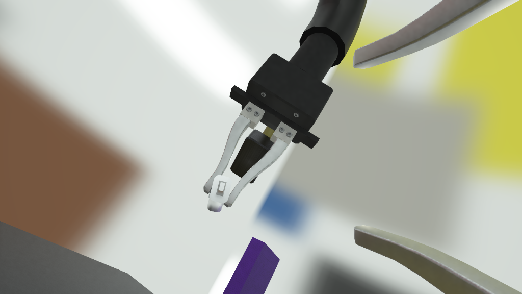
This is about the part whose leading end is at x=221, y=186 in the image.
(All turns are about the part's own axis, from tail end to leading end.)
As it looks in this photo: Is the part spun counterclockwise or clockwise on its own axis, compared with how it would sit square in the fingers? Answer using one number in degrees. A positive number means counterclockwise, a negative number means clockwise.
+21
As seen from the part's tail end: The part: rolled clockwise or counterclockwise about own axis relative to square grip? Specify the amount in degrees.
clockwise, 21°
